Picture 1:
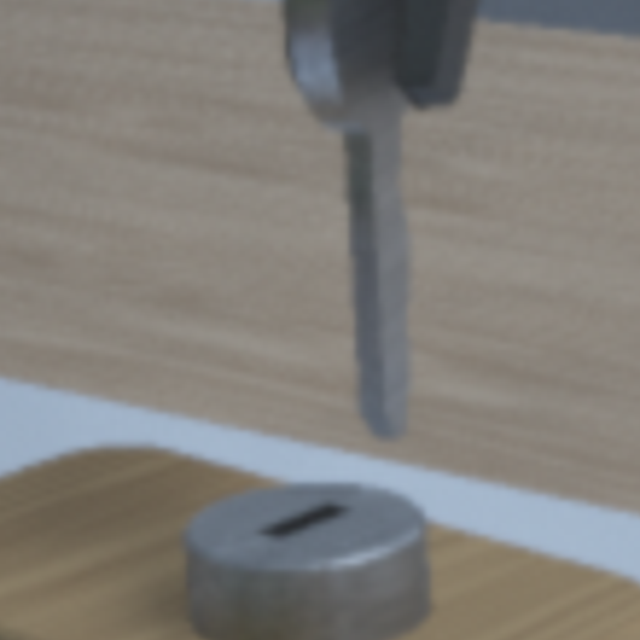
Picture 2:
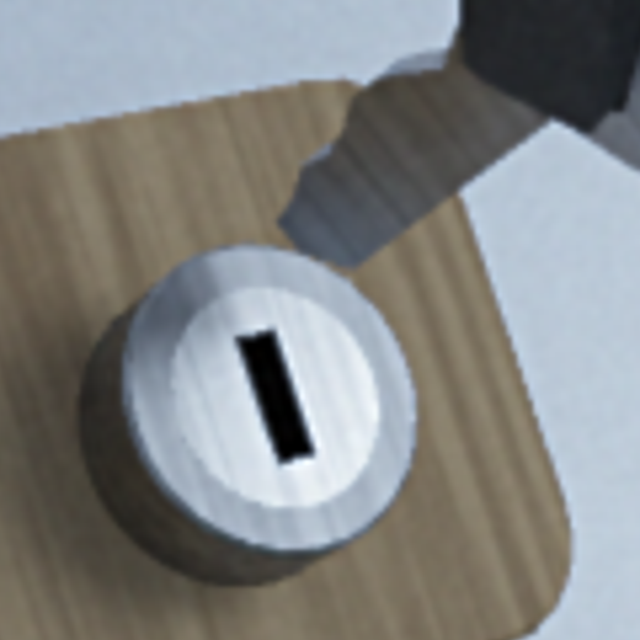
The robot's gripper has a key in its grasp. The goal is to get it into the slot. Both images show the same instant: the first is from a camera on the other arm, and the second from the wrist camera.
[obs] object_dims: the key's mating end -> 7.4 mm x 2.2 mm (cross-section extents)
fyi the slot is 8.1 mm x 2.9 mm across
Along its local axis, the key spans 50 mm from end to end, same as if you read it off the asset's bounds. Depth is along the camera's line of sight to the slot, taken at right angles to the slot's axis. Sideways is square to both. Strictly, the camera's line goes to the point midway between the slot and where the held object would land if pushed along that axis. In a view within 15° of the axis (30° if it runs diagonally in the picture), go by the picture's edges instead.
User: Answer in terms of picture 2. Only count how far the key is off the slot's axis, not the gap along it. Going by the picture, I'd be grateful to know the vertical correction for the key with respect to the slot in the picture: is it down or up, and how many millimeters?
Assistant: Down, 7 mm
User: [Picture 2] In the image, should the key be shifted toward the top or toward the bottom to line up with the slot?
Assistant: Toward the bottom
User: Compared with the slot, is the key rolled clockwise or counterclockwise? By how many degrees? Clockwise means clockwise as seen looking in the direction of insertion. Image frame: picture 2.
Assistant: 24 degrees counterclockwise
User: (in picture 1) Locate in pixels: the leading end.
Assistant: (390, 433)
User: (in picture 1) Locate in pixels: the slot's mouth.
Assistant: (304, 521)
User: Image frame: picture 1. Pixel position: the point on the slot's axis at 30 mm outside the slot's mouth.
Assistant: (277, 152)
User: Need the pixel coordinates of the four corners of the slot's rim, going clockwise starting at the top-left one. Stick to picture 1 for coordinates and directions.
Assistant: (254, 532), (328, 503), (353, 510), (280, 540)
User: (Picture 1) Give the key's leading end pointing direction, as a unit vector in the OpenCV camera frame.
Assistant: [0.06, 0.96, 0.29]
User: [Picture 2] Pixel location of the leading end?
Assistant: (299, 227)
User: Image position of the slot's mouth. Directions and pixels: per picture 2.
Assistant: (276, 397)
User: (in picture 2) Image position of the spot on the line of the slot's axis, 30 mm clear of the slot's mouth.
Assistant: (533, 211)
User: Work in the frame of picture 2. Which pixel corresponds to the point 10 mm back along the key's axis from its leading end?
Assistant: (382, 161)
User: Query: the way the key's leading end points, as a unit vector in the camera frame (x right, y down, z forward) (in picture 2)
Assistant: [-0.42, 0.17, 0.89]
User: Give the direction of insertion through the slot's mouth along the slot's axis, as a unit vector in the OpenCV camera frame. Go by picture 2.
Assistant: [-0.40, 0.17, 0.90]
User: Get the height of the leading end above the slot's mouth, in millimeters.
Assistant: 5
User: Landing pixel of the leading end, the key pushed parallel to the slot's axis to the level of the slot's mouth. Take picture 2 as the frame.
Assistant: (260, 260)
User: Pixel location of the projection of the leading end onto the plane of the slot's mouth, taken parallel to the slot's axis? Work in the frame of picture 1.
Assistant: (394, 497)
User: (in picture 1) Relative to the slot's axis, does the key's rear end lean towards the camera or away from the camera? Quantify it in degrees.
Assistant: 1 degree towards
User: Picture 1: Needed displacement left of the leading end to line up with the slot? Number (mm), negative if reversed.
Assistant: +7
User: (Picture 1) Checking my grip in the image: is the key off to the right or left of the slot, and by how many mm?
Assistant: Right, 7 mm
